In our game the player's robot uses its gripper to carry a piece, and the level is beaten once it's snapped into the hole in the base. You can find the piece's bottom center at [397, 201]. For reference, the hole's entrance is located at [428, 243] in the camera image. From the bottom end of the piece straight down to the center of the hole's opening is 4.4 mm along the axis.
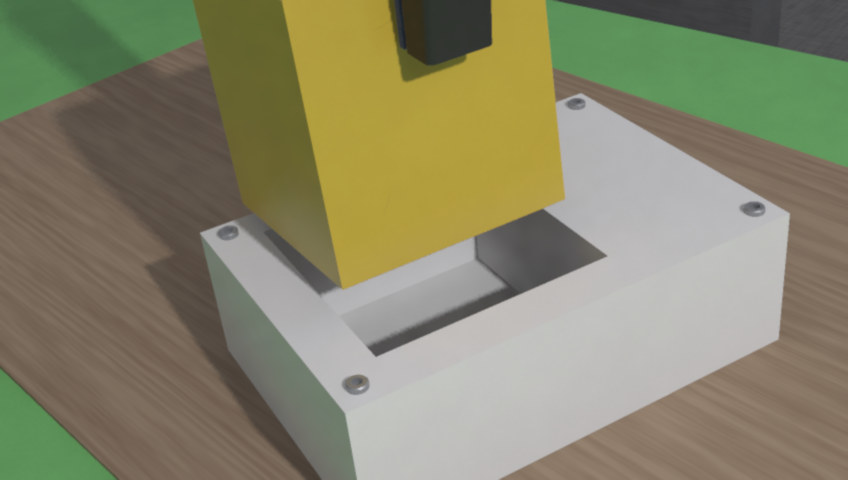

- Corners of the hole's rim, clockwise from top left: [263, 231], [469, 154], [608, 256], [375, 357]
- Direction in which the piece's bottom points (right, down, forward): [0.15, 0.87, 0.46]
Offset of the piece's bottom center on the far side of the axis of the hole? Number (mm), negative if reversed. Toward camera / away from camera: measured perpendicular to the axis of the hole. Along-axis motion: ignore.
12.9
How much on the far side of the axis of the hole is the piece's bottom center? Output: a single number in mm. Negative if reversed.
12.9
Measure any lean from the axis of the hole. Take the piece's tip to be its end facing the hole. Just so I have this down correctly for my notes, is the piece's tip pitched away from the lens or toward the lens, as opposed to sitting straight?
Toward
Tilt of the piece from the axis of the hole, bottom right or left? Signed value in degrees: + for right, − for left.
2.5
